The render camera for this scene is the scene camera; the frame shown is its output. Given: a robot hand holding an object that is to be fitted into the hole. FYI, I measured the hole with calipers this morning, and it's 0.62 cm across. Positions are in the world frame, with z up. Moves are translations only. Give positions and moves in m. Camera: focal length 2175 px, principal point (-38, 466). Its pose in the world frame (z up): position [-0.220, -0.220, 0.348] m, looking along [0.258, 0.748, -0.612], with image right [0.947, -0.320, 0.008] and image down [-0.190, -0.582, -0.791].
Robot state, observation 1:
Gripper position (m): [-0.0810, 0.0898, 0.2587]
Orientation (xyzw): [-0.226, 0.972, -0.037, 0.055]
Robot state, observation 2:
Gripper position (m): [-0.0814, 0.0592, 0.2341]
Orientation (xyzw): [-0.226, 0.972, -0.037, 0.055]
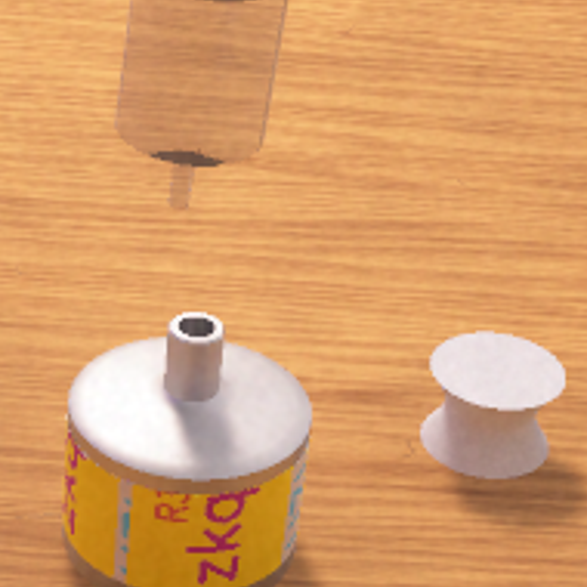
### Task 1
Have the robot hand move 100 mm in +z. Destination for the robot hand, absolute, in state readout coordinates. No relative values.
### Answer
[-0.0814, 0.0592, 0.3341]

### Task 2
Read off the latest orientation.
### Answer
[-0.226, 0.972, -0.037, 0.055]

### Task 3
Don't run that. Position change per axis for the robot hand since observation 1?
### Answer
[-0.0004, -0.0306, -0.0246]

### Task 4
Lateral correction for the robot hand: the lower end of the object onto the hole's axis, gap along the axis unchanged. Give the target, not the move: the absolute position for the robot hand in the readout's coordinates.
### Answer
[-0.0823, 0.0468, 0.2341]
